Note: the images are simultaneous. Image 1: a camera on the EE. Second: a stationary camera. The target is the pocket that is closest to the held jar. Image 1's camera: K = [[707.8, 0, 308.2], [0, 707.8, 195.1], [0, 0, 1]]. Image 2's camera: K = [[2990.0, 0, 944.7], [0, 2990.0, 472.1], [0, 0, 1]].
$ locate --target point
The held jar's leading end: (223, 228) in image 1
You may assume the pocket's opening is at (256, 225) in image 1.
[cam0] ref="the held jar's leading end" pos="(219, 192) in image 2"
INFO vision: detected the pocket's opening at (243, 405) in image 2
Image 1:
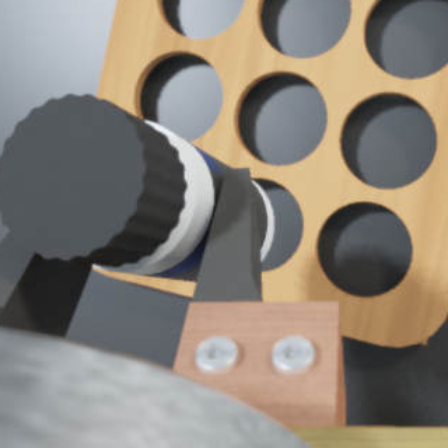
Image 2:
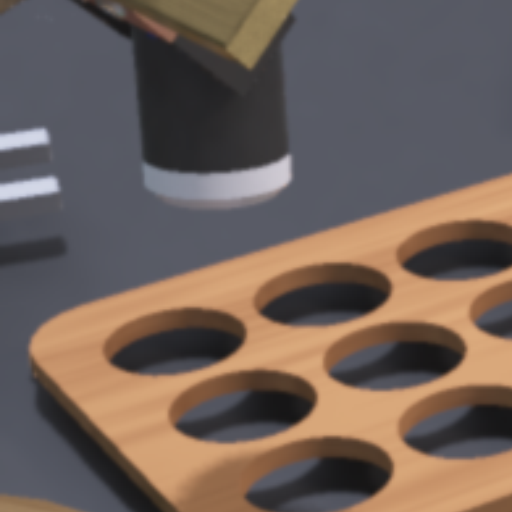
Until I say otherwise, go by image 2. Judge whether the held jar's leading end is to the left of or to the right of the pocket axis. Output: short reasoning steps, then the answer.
Leading end at (219, 192), pocket at (243, 405)
Gap along the axis ≈ 38.1 mm
Pushed straight in, it lands at (254, 409)
Its miss has a component of 10.4 px right
Scale that way ≈ 6.48 px/mm
Offset = 10.4 / 6.48 = 1.6 mm
So: Right
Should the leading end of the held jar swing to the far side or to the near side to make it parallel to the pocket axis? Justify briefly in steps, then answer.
If it were straight, the held jar would be seen about 65° from end-on
It's seen about 74° from end-on
Its tail end leans 74 - 65 = 9° to the far side, so its leading end points to the near side
So: Far side
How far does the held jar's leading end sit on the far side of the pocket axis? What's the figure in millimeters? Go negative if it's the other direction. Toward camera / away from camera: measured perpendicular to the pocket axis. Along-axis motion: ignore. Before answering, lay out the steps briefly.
Image 2: leading end at (219, 192), pocket at (243, 405)
Image 1: leading end at (223, 228), pocket at (256, 225)
Let g be the gap along the axis, d the offset away from image 2's camera, and s the offset to the right in image 2
s ≈ 1.6 mm
In image 2 it looks 32.4 mm out along the axis: 0.87 g + 0.48 d = 32.4
In image 1 it looks 6.4 mm out along the axis: 0.23 g + 0.76 d - 0.6 s = 6.4
Solving: g = 38.3 mm, d = -1.9 mm
So: -1.9
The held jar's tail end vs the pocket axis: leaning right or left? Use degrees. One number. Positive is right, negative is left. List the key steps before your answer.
Leading end at (219, 192)
10 mm back along its center line: (214, 128)
If it were straight, that would be at (209, 132)
The difference has a component of 5.4 px right
At about 6.84 px/mm, that's 5.4 / 6.84 = 0.8 mm
Its tail end leans asin(0.8 / 10) = 5° that way, so its leading end points left
So: 5
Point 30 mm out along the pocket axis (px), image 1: (222, 228)
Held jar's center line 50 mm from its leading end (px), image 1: (77, 178)
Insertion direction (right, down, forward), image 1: [0.16, 0.02, 0.99]
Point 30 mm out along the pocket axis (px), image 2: (215, 236)
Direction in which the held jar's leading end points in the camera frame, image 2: [-0.02, 0.93, 0.37]
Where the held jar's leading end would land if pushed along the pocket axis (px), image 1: (266, 224)
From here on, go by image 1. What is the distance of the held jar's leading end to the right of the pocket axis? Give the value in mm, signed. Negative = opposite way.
2.5
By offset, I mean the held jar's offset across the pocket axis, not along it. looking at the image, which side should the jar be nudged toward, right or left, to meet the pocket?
left
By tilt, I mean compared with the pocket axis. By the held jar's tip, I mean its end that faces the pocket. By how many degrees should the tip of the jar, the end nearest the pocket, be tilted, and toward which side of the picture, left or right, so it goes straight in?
5° to the left
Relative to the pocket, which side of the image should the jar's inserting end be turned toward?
Left
